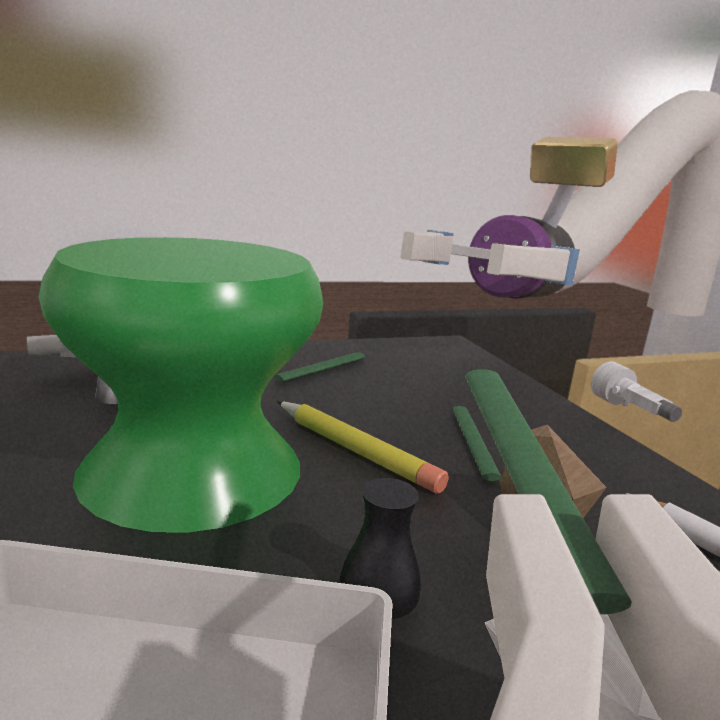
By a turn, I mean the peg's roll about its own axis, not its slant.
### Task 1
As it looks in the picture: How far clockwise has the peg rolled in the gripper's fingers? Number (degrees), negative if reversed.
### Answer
+2
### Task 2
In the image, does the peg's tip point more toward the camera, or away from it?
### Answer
away
